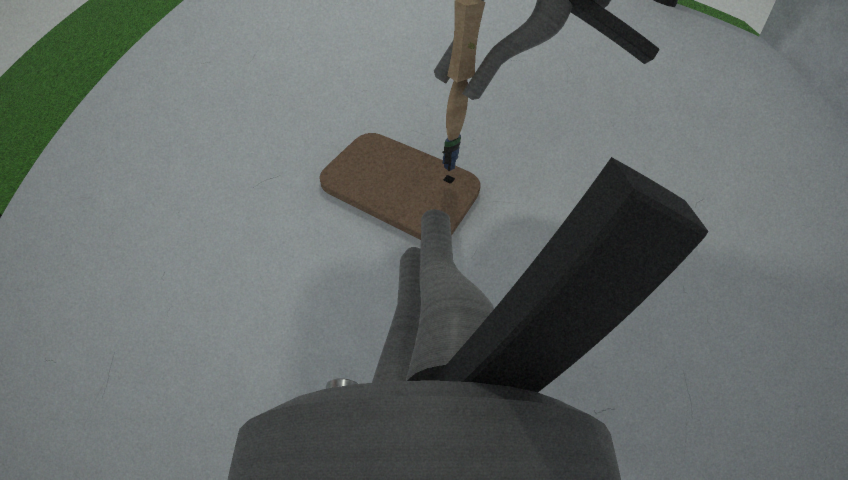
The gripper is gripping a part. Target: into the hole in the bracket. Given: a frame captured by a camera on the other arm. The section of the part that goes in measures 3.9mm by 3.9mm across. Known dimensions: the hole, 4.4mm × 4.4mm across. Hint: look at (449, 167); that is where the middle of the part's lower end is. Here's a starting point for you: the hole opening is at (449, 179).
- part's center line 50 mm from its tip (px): (461, 75)
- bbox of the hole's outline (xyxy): [442, 174, 455, 183]
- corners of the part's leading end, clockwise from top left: (443, 166), (449, 163), (455, 168), (448, 171)
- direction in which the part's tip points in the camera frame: [-0.05, 0.58, 0.81]
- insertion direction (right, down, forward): [-0.05, 0.58, 0.81]
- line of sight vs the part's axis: 46 degrees
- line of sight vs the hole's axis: 45 degrees
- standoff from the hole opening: 9 mm
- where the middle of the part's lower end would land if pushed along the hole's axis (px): (447, 181)
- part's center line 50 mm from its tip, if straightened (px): (461, 75)
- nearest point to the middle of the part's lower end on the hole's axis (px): (450, 165)
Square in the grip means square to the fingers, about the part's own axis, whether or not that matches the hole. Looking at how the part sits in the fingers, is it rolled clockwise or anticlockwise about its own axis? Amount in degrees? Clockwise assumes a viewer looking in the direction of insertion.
Unclear from this view: probably between 55 degrees clockwise and 13 degrees clockwise. A closer look or another angle would help.
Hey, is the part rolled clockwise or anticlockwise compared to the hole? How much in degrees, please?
Hard to tell from this view: somewhere between 43 degrees clockwise and 1 degree clockwise. I'd look again from closer, or from another side.
